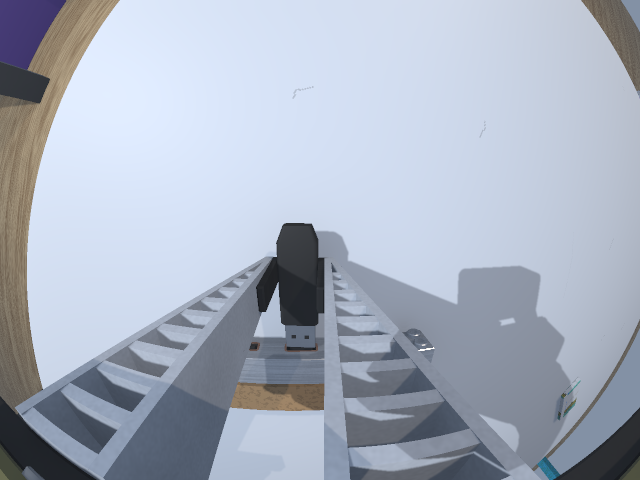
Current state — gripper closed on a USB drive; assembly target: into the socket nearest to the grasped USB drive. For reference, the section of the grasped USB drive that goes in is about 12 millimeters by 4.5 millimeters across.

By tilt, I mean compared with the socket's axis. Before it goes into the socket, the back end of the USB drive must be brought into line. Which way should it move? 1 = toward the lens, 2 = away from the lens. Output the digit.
2
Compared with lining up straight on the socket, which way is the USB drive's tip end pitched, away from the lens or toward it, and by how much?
Away from the lens, 4°
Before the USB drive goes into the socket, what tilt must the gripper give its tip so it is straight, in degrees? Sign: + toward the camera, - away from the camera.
+4°
